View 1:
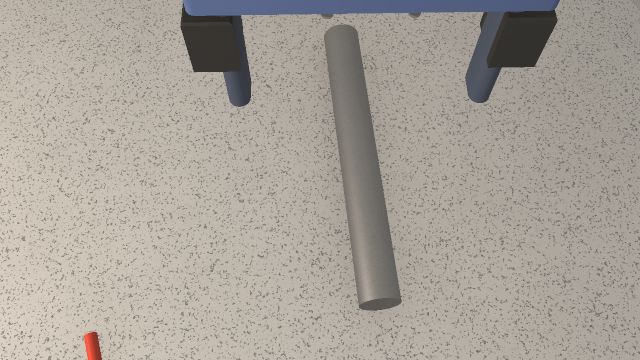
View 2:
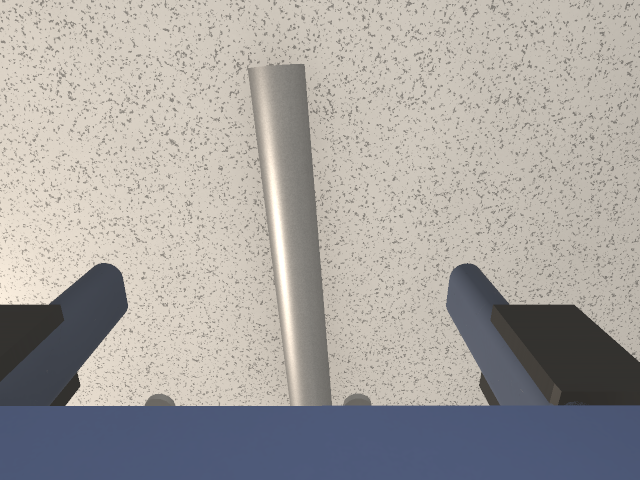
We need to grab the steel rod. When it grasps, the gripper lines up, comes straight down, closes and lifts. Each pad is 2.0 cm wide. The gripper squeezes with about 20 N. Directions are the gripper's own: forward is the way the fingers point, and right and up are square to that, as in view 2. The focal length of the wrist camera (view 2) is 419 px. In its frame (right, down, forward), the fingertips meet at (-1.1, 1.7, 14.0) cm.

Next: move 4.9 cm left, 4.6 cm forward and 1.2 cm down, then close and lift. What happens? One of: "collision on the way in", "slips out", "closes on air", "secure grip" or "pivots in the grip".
collision on the way in

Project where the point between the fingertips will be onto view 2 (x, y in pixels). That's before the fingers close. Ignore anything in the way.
(184, 265)

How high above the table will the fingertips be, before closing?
0.6 cm

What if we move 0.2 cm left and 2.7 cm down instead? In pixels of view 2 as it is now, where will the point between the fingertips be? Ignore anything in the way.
(282, 357)

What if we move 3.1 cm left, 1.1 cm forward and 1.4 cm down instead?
(206, 310)
